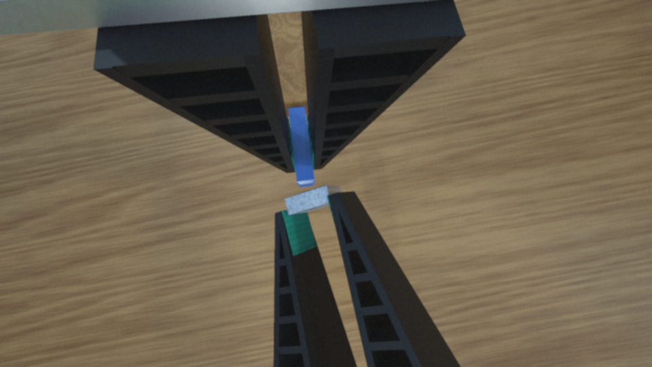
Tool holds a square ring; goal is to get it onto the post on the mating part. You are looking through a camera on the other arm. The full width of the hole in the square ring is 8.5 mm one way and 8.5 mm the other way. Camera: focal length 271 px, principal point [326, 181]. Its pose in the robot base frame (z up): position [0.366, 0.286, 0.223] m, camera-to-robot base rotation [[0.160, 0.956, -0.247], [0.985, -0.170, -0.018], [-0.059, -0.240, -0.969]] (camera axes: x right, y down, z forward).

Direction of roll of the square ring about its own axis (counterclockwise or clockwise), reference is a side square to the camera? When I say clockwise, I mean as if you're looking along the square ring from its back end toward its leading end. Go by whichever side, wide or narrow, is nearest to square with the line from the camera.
counterclockwise

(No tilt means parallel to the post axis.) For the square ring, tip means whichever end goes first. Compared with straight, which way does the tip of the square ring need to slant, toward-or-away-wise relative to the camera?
Away from the camera

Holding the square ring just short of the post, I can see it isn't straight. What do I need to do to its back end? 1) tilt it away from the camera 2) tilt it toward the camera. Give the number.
2
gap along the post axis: 4 mm
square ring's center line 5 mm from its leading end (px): [316, 203]

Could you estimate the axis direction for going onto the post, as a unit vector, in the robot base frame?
[-1.00, 0.02, -0.01]

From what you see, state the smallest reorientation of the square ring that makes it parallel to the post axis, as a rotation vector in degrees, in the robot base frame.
[0, -7, -7]
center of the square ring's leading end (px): [313, 192]
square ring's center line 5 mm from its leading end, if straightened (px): [315, 203]
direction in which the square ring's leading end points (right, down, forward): [-0.27, -0.95, 0.14]

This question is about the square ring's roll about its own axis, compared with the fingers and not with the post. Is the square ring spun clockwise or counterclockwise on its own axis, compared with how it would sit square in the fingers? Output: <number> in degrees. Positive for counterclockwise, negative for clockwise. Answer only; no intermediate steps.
-7.6
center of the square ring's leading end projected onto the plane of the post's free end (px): [312, 182]

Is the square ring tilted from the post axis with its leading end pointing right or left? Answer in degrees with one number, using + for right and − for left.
-7.7

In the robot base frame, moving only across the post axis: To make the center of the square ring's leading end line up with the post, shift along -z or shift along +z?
-z
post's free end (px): [306, 185]

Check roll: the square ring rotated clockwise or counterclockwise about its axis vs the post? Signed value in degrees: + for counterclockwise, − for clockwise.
+24.1

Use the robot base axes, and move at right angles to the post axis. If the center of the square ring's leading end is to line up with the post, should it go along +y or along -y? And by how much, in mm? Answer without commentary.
-y, 3 mm

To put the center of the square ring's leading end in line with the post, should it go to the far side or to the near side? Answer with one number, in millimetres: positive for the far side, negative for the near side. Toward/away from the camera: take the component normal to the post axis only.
+4

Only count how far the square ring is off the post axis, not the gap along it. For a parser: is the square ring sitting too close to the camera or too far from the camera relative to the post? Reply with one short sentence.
It is too close to the camera.

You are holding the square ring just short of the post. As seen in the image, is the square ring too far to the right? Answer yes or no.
Yes
